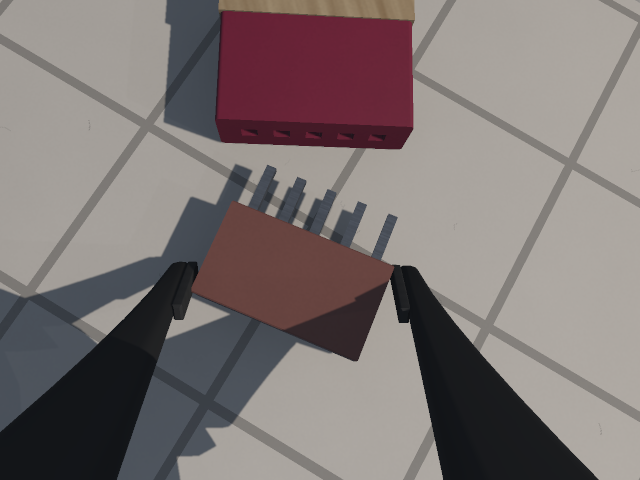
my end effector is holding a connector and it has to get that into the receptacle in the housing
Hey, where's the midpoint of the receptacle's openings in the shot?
(313, 135)

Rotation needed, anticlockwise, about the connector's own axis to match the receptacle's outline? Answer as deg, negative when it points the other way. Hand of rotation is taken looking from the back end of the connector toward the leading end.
-3

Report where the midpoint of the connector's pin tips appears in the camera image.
(331, 192)

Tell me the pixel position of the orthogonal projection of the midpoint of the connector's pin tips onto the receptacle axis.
(312, 191)

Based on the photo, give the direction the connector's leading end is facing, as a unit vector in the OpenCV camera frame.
[0.38, -0.90, 0.20]

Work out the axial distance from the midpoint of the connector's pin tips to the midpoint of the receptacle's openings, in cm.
1.47 cm

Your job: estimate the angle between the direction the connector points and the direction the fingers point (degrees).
51 degrees

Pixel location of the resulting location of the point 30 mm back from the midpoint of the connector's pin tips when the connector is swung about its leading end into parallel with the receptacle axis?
(330, 315)

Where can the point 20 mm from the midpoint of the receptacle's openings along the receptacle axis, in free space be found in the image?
(312, 212)

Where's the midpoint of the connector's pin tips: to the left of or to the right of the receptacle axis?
Right

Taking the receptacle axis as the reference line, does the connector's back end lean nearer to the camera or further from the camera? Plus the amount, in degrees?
Nearer, 2 degrees

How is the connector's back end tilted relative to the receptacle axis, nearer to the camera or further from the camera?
Nearer

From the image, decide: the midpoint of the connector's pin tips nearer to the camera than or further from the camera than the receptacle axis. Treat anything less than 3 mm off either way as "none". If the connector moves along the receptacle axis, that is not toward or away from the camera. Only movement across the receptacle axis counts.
none

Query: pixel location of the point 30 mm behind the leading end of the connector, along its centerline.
(283, 305)

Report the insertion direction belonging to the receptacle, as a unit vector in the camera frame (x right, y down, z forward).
[0.02, -0.98, 0.19]

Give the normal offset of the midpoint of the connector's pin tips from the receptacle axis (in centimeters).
0.47 cm
